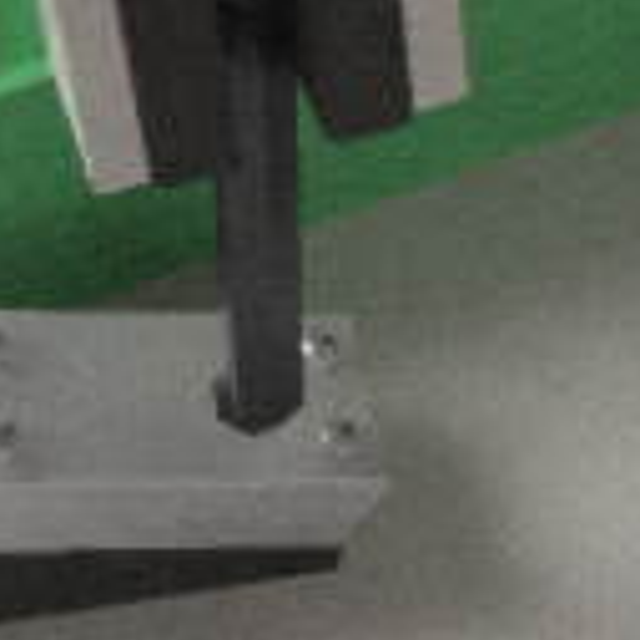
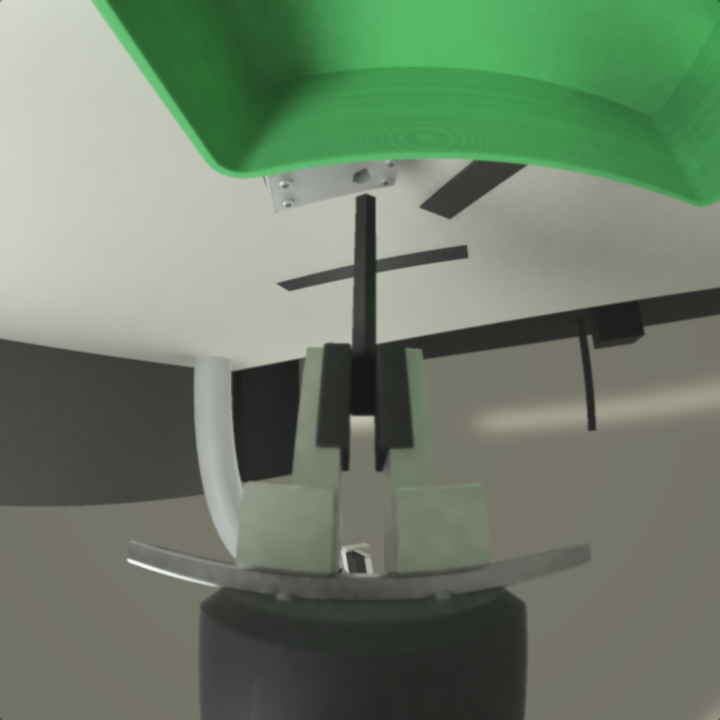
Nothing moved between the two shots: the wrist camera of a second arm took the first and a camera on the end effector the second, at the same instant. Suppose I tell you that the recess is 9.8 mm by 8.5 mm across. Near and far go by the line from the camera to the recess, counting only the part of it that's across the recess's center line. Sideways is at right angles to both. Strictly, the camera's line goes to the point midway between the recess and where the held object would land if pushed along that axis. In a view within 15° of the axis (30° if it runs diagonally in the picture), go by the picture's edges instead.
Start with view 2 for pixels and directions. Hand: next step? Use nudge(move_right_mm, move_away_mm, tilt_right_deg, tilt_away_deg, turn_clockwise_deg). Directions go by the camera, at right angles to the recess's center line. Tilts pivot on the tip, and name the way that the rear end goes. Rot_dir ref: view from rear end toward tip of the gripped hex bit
nudge(3.3, -3.4, 20, 10, 5)
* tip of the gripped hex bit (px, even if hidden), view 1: [267, 398]
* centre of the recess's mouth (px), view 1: [248, 400]
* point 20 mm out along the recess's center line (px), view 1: [309, 311]
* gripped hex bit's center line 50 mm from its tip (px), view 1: [254, 158]
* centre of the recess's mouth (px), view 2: [363, 176]
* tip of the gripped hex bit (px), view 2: [365, 199]
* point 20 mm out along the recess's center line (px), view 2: [382, 213]
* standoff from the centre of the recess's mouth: 8.6 mm
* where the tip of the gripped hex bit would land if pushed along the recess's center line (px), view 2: [357, 184]
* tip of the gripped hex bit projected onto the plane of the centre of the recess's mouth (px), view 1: [241, 434]

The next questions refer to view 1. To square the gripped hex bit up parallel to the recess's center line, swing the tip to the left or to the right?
left

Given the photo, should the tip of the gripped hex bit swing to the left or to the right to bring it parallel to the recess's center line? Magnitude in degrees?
left, 16.7°
